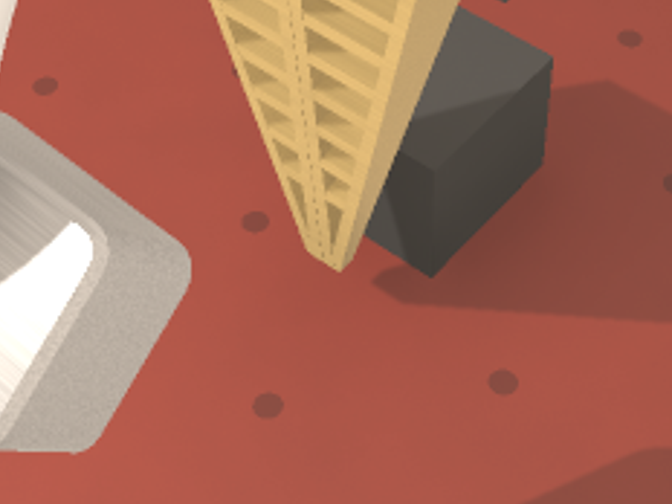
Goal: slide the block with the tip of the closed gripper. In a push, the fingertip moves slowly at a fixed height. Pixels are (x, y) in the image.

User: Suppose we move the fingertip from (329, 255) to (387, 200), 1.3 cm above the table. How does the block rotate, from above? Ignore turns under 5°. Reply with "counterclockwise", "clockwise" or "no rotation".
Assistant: no rotation
